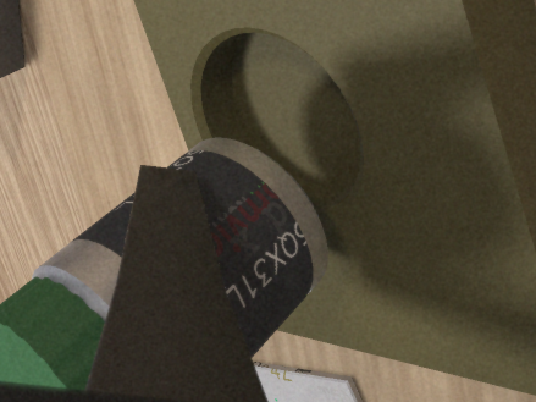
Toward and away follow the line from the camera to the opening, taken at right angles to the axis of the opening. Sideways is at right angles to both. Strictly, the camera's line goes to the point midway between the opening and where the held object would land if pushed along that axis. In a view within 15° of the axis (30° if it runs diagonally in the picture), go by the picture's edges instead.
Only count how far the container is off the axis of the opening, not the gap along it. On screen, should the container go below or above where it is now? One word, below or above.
above

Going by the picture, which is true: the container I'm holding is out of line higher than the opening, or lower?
lower

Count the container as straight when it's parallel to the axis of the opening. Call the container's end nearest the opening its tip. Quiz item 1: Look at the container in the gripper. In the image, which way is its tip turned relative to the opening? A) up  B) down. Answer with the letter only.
A

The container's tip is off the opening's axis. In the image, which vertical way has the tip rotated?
Up

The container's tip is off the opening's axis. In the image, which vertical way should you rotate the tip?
Down

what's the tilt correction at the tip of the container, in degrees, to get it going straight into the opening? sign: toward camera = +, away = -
-3.6°
